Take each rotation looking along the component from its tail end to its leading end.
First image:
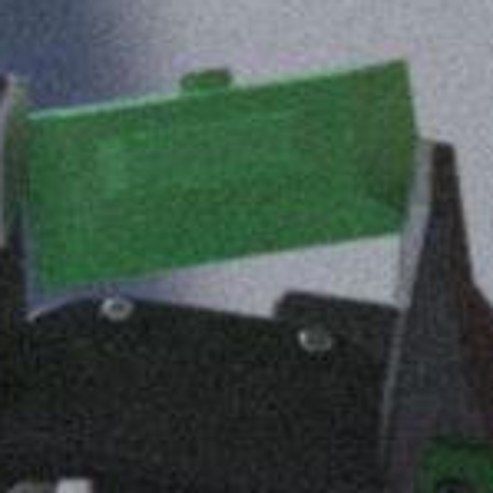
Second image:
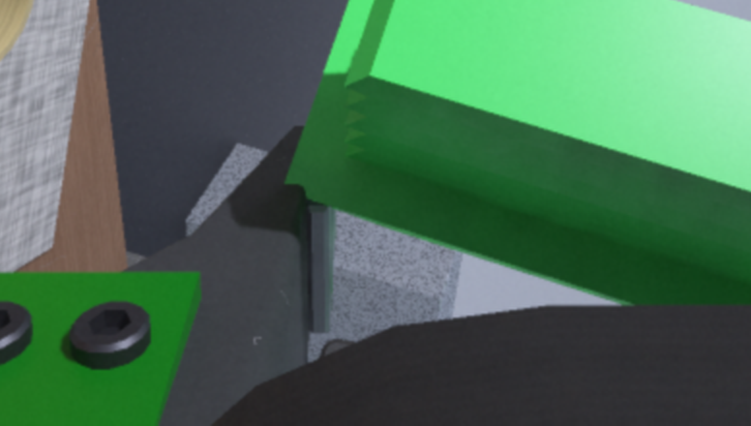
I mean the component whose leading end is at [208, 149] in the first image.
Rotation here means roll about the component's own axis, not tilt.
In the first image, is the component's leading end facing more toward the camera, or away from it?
toward

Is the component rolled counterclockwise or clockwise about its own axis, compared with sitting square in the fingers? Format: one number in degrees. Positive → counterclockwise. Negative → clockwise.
-18
